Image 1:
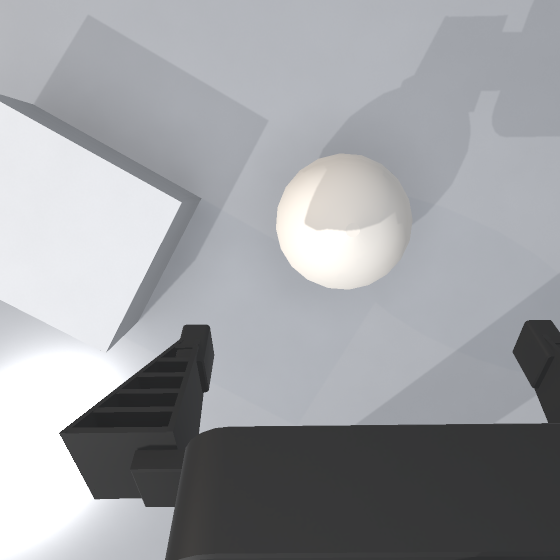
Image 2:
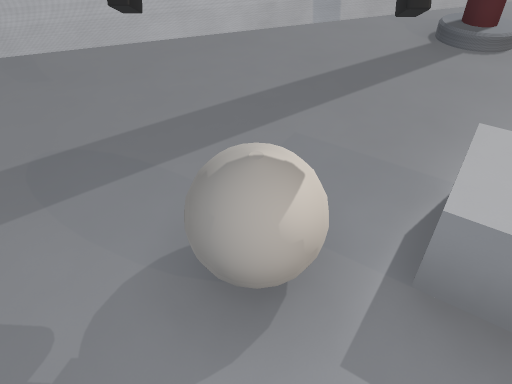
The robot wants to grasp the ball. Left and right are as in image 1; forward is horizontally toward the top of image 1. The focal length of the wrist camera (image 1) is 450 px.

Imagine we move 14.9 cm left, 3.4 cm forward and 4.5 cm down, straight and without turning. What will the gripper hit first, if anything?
Nothing
